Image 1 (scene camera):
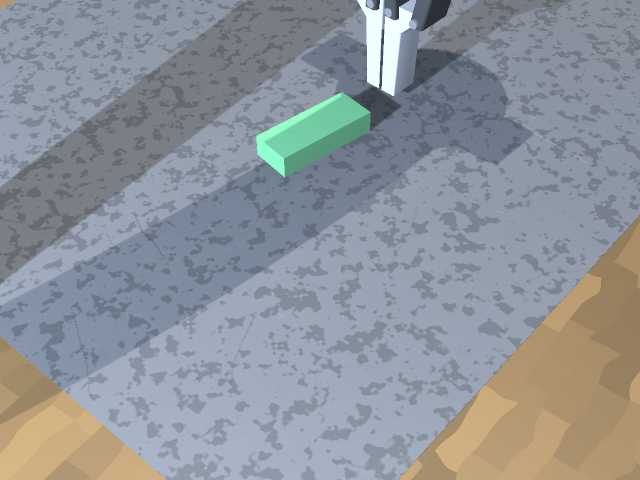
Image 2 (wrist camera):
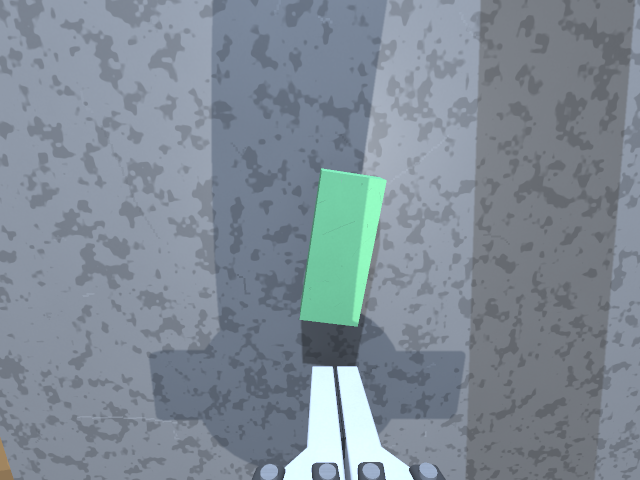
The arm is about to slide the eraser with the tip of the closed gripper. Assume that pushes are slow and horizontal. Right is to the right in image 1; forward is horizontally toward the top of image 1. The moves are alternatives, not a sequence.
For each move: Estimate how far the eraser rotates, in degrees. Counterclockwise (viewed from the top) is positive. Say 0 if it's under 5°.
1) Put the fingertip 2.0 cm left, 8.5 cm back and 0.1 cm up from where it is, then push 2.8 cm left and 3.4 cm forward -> -31
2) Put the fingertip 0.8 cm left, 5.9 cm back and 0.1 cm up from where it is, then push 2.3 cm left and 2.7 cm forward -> 38
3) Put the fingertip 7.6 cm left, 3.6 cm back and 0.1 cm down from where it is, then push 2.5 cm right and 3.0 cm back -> 46
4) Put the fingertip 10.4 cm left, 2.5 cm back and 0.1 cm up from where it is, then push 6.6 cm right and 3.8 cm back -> 62
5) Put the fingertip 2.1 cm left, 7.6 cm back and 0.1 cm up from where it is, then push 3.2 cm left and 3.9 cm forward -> -45
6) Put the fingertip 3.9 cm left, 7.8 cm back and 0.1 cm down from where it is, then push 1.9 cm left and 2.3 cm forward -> -35
